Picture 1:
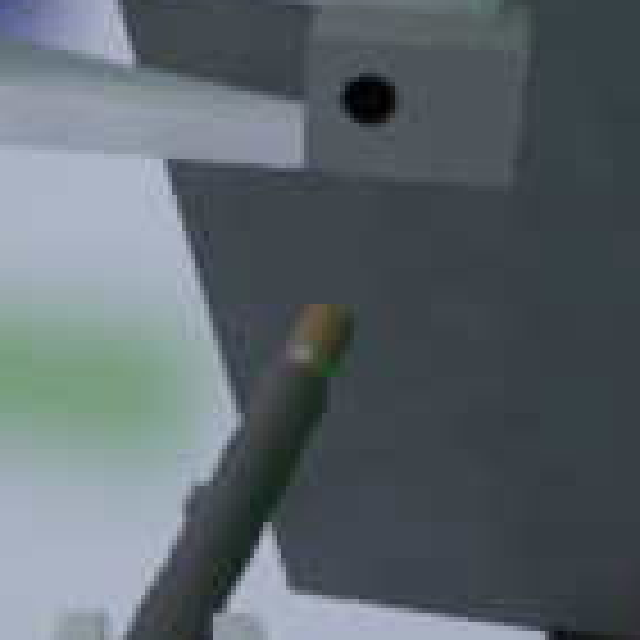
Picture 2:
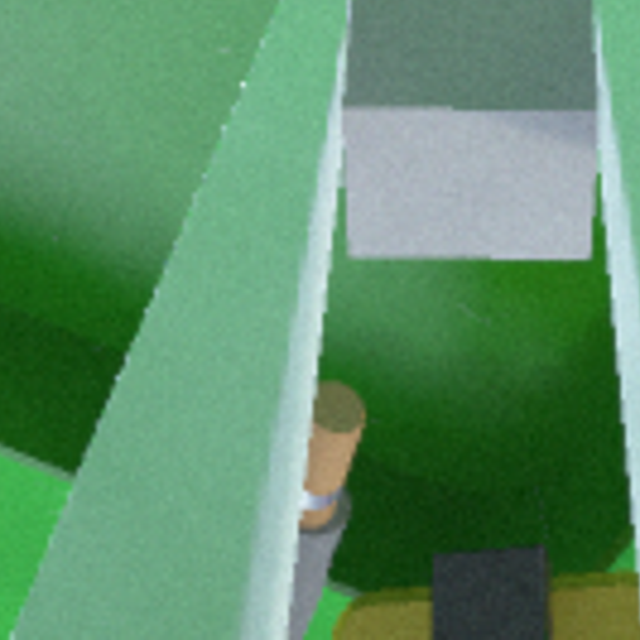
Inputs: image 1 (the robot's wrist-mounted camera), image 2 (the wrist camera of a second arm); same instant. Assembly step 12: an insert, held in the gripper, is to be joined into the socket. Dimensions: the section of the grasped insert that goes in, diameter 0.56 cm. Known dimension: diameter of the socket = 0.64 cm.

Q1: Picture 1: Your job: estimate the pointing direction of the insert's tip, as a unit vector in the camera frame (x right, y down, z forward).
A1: [0.43, -0.64, 0.64]
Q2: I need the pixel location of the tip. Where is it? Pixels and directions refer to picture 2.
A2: (334, 407)
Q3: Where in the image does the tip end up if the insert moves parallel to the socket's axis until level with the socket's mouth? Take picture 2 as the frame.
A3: (321, 174)
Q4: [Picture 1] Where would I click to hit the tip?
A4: (331, 321)
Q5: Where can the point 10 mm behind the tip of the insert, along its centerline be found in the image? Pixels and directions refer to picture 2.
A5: (305, 496)
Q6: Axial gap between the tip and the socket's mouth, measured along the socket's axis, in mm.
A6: 30.4 mm
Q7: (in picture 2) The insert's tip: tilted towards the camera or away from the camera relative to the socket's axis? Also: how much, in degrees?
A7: away, 14 degrees
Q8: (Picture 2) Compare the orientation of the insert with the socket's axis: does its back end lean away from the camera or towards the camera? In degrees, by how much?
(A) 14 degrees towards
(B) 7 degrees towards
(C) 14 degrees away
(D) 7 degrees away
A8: A
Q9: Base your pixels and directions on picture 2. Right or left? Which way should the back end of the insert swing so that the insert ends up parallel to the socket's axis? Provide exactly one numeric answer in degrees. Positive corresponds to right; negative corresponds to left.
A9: 17
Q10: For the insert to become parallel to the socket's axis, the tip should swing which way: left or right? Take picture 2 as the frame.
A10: left
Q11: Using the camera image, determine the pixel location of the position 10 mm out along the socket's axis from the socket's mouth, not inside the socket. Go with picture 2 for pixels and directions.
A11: (484, 251)
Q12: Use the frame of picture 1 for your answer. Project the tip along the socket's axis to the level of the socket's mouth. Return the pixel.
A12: (357, 194)
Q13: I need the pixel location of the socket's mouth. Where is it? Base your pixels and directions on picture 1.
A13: (369, 100)
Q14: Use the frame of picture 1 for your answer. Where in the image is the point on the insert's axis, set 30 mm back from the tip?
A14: (215, 544)
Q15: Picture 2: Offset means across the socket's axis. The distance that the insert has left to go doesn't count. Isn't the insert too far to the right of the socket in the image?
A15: No
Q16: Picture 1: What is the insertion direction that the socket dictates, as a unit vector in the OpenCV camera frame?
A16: [0.20, -0.44, 0.87]
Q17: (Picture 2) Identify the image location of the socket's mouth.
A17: (486, 169)
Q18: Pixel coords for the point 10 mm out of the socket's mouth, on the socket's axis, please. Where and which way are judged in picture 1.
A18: (361, 134)
